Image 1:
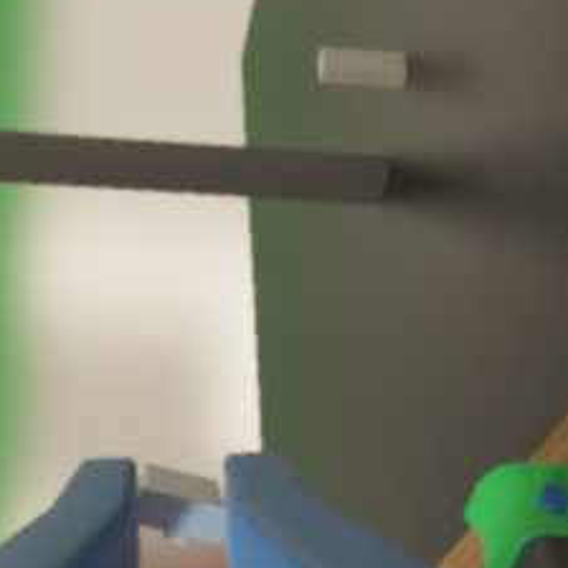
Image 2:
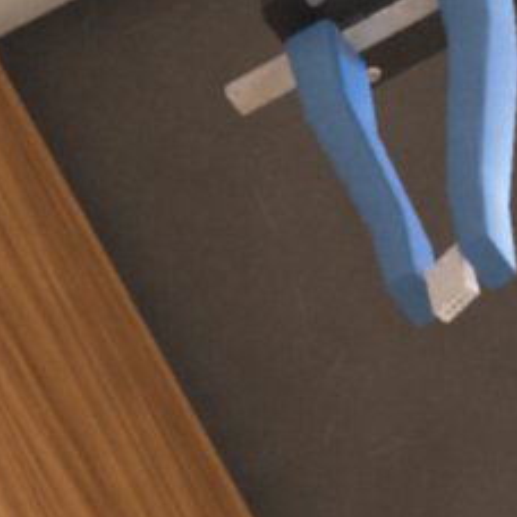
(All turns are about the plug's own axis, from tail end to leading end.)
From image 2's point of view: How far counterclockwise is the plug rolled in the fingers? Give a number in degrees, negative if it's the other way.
17
